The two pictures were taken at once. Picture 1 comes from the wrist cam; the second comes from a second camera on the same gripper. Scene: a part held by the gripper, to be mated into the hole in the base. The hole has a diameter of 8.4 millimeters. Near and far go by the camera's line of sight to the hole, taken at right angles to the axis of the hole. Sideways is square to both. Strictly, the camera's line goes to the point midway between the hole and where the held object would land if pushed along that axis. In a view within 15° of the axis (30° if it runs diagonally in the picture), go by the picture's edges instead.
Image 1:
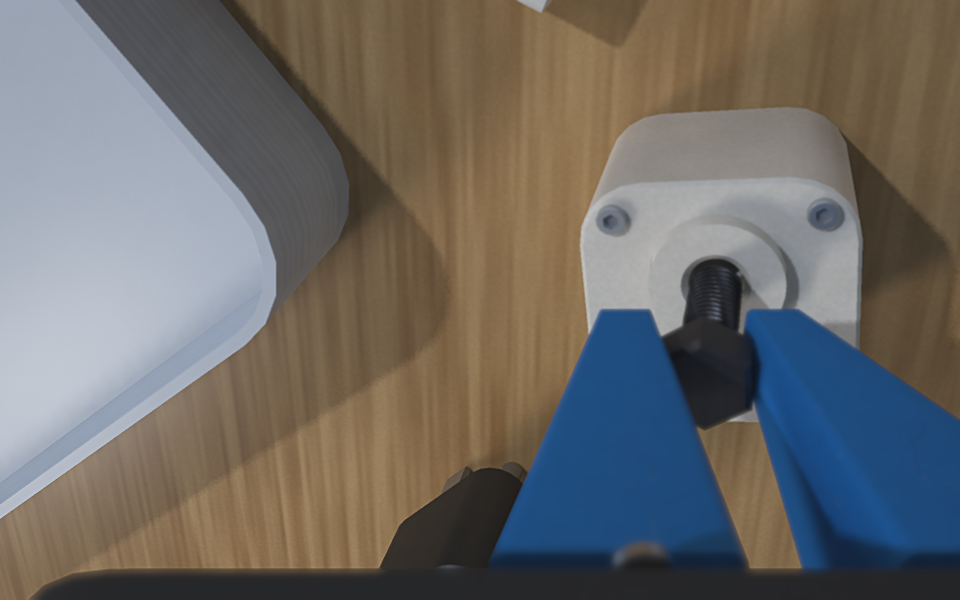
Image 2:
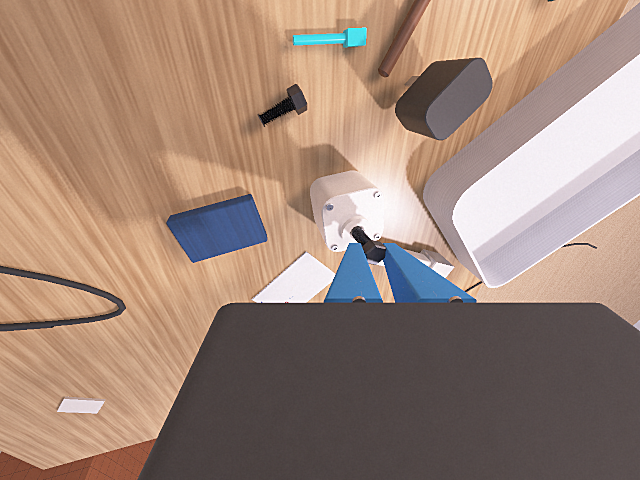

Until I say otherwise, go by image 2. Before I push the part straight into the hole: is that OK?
Not yet. Tilt the part's tail end 2° left, pivoting on its tip. Then push it straight in.
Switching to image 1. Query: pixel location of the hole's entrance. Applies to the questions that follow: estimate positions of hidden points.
(715, 286)
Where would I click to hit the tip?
(715, 286)
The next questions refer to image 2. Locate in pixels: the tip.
(357, 232)
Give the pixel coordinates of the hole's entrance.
(357, 232)
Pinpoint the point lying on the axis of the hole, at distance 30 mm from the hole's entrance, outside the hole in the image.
(377, 260)
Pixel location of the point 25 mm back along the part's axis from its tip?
(374, 253)
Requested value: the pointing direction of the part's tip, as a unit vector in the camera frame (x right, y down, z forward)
[-0.26, -0.50, 0.83]
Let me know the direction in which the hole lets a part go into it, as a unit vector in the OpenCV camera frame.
[-0.25, -0.54, 0.80]
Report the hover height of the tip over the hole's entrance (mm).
0 mm
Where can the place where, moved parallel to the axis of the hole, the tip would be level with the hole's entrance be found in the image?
(357, 232)
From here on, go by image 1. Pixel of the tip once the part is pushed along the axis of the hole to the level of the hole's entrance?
(715, 285)
